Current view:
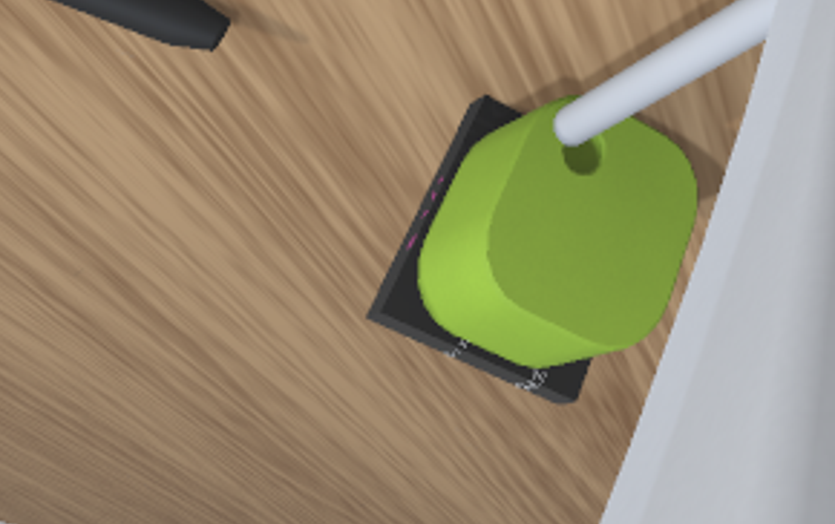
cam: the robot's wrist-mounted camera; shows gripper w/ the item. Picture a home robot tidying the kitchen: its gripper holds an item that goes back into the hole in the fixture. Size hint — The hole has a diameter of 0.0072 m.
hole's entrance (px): (584,150)
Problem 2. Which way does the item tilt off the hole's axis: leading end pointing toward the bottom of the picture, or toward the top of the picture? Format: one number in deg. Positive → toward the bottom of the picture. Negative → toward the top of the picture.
2
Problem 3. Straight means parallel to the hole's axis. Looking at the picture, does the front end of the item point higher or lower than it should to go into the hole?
lower
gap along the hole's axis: 0.3 mm
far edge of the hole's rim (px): (602,141)
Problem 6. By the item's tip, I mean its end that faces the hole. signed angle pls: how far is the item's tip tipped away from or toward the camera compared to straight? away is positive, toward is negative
+2°
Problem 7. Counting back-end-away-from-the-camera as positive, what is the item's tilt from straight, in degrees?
-2 degrees
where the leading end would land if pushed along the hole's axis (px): (571,125)
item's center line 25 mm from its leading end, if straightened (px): (648,88)
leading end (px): (572,125)
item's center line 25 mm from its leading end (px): (641,84)
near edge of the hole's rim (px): (566,159)
